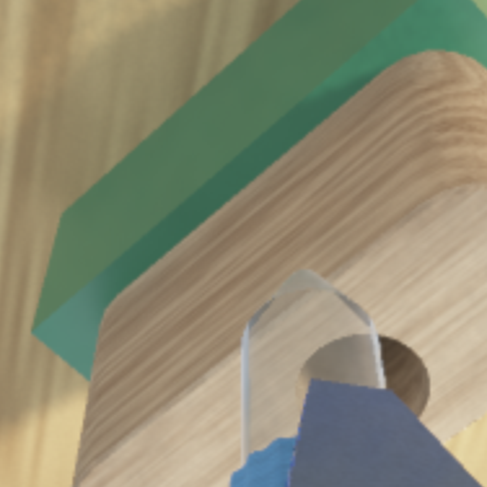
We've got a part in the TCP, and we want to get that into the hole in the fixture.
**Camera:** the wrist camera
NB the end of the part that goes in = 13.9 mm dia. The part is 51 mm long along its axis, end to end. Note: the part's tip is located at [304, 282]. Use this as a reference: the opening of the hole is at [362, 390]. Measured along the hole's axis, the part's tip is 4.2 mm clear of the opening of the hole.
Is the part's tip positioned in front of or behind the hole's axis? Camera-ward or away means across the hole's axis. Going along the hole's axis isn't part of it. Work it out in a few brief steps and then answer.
Tip at [304, 282], hole at [362, 390]
Gap along the axis ≈ 4.2 mm
Pushed straight in, it lands at [303, 264]
Its miss has a component of 132.1 px toward the viewer
Scale that way ≈ 7.34 px/mm
Offset = 132.1 / 7.34 = 18.0 mm
Answer: In front
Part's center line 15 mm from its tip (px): [310, 361]
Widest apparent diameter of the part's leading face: 32 px
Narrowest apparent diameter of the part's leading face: 27 px
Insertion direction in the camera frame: [0.01, -0.51, 0.86]
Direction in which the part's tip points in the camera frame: [0.00, -0.53, 0.85]
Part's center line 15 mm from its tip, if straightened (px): [310, 358]
